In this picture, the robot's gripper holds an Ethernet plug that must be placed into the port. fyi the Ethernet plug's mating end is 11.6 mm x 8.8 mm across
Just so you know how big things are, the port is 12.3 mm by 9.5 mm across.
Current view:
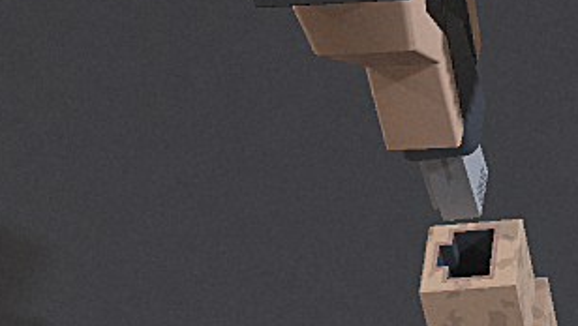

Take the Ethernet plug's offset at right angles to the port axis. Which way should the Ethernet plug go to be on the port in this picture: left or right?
left

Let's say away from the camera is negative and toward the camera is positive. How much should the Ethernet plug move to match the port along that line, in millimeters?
+7.0 mm

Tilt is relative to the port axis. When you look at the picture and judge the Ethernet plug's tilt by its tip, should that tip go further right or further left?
The tip should go further left.

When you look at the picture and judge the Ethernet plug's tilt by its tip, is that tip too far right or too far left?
The tip is too far right.

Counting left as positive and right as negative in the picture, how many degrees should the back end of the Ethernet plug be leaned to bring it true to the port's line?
-4°
